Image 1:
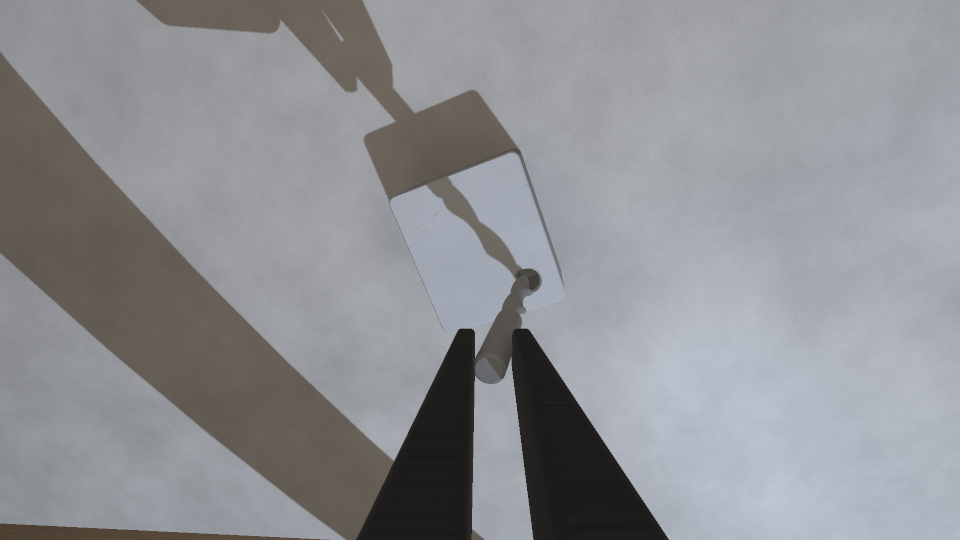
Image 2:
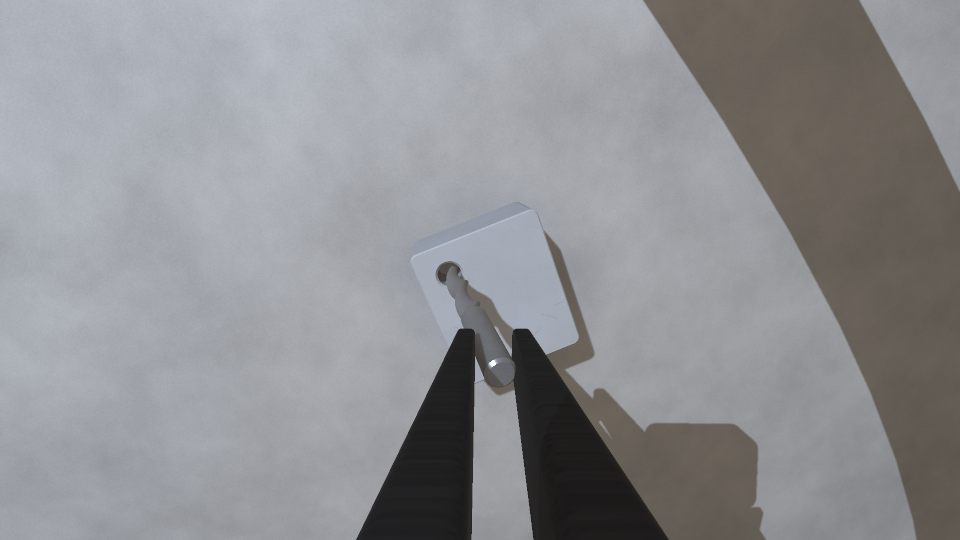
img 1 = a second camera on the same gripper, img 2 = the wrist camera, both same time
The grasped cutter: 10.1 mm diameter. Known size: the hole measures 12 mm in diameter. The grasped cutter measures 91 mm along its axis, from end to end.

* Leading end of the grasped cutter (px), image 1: (524, 284)
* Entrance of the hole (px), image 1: (527, 280)
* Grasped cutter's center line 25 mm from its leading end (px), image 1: (517, 300)
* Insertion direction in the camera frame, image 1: [0.11, -0.31, 0.94]
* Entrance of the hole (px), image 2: (449, 274)
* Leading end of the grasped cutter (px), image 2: (453, 275)
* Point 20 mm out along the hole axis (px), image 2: (451, 286)
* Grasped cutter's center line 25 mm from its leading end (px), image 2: (462, 294)
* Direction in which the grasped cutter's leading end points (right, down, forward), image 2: [-0.21, -0.31, 0.93]
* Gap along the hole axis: 4.2 mm
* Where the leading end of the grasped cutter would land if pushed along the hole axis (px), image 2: (452, 273)
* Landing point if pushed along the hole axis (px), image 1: (524, 281)
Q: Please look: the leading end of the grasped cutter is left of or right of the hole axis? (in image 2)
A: Right
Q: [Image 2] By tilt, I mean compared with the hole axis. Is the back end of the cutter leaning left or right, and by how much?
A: Right, 5°
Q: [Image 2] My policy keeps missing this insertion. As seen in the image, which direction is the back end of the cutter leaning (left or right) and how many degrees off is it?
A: Right, 5 degrees
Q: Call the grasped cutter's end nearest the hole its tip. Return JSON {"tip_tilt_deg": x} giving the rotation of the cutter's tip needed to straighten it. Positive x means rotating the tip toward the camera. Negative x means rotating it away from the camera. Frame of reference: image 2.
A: {"tip_tilt_deg": -4}
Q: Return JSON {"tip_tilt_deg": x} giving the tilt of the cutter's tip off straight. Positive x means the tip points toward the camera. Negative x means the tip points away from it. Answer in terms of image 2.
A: {"tip_tilt_deg": 4}
